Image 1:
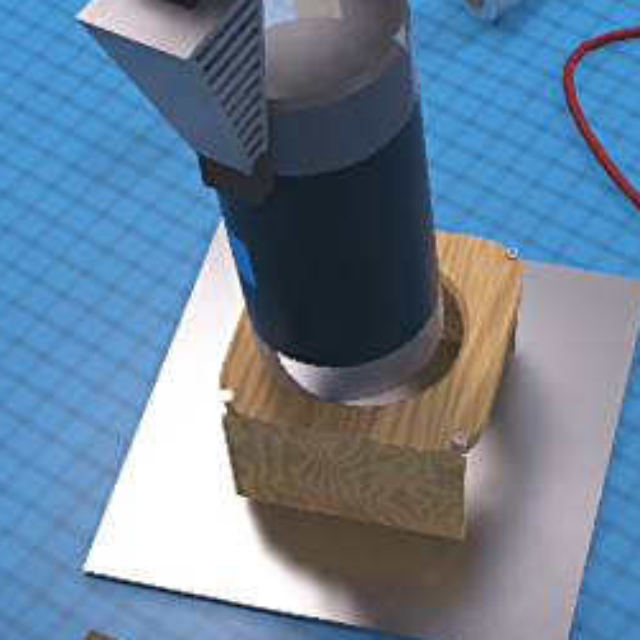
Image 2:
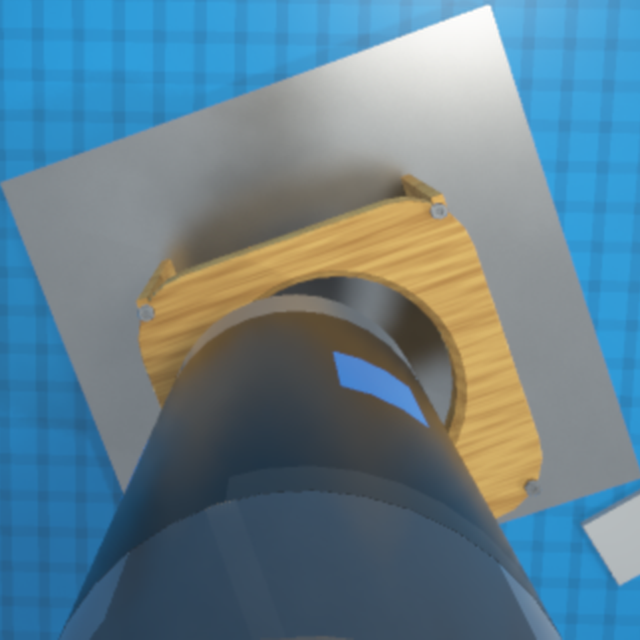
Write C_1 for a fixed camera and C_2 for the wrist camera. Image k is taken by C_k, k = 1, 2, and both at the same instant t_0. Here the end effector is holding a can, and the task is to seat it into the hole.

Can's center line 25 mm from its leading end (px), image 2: [297, 466]
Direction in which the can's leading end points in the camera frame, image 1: [0.11, 0.51, 0.86]
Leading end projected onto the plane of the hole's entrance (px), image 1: [351, 349]
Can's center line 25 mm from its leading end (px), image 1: [339, 273]
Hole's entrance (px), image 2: [337, 396]
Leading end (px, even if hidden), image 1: [349, 329]
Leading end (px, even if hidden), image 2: [295, 417]
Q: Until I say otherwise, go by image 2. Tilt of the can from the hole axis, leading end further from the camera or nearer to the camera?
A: Further
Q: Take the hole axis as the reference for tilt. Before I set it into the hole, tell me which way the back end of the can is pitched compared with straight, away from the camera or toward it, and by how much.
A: Toward the camera by 4°
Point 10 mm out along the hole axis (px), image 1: [367, 305]
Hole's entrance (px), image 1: [369, 325]
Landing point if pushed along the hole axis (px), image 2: [293, 398]
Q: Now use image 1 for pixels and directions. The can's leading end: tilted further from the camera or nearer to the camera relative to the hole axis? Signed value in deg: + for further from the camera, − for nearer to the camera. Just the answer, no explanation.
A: -1
